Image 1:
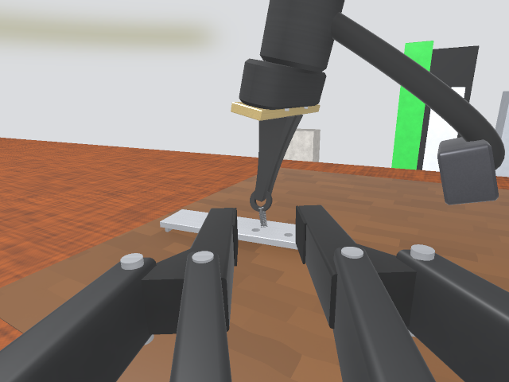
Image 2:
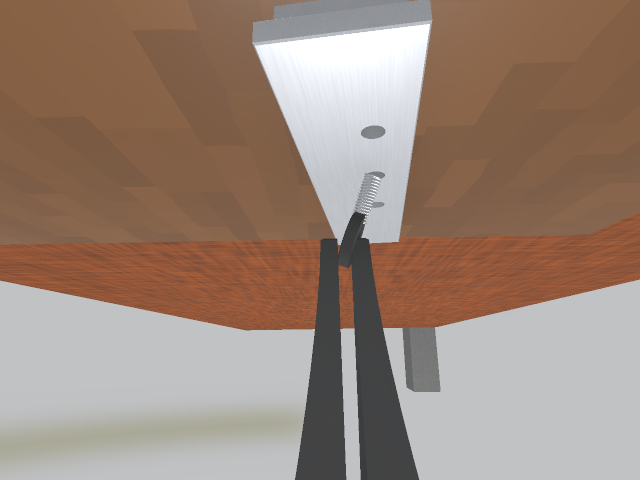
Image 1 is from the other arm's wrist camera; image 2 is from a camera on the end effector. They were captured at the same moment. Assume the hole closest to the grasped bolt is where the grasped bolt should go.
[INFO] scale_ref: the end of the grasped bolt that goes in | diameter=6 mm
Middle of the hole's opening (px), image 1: (255, 229)
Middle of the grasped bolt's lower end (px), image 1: (264, 227)
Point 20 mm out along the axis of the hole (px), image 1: (255, 206)
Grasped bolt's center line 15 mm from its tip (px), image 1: (261, 208)
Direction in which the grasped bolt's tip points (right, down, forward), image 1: [0.11, 0.98, -0.15]
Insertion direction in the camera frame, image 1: [0.02, 0.96, 0.29]
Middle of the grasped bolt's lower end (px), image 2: (373, 176)
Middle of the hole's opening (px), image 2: (375, 175)
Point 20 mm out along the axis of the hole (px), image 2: (378, 232)
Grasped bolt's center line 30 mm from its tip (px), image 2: (343, 264)
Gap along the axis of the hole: 3 mm
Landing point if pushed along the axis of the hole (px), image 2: (372, 166)
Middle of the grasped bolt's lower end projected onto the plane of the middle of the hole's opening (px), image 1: (264, 230)
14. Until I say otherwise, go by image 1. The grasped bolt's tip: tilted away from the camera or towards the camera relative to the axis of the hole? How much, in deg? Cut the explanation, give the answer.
Towards, 26°
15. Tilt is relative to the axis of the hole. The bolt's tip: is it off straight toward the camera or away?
Toward, by 26°.
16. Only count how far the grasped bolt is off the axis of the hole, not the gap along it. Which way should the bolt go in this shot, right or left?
It should go left.
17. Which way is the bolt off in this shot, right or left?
It's off to the right.
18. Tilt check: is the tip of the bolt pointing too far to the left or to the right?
right
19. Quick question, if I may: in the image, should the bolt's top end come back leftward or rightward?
It should come back 6° rightward.
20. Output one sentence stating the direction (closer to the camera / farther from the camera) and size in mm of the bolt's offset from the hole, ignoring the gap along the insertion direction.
The bolt is 2 mm closer to the camera.
